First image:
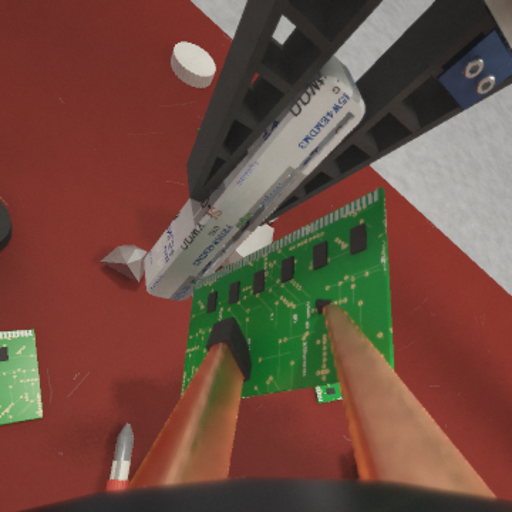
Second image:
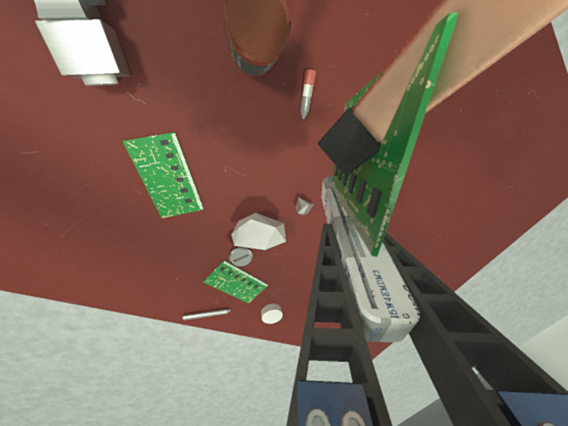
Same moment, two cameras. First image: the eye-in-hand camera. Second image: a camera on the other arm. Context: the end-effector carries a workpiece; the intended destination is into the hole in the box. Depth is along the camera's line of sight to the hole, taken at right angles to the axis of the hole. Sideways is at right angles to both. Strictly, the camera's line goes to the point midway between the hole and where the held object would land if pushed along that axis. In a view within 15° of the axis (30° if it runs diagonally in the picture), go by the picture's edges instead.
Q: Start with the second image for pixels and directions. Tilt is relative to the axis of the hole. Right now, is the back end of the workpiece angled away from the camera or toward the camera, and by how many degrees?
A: Away from the camera, 16 degrees
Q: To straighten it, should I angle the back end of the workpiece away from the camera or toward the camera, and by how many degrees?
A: Toward the camera, 16 degrees
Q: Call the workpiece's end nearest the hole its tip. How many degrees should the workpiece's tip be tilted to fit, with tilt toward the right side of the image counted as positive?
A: 2°
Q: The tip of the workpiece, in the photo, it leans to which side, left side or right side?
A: left
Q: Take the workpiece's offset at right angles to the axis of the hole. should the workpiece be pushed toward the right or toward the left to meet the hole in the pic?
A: toward the right
